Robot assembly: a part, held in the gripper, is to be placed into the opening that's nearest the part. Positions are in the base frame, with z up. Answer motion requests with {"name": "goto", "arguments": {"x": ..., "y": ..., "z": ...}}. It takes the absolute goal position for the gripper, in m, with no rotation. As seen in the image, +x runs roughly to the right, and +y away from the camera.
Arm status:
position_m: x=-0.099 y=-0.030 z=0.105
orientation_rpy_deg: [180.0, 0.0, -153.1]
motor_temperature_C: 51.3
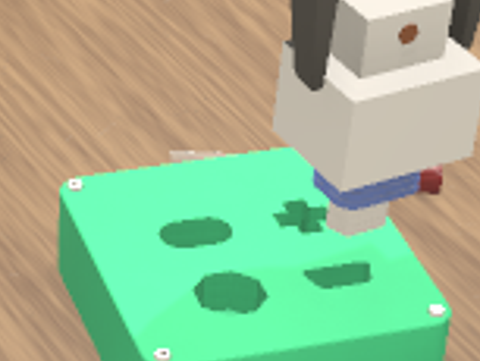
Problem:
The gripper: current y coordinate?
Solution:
-0.030
